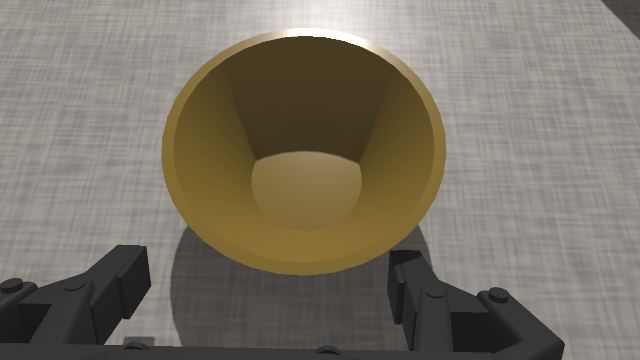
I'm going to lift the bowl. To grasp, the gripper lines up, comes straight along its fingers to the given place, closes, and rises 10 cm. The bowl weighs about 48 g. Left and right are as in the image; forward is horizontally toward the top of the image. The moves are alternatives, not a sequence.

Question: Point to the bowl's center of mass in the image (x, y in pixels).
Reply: (305, 163)

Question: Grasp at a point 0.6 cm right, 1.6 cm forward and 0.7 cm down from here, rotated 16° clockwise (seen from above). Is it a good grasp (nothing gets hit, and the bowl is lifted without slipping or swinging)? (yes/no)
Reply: no

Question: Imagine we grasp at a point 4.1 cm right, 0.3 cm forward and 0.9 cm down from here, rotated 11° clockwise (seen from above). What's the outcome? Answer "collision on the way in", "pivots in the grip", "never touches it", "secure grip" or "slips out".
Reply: collision on the way in
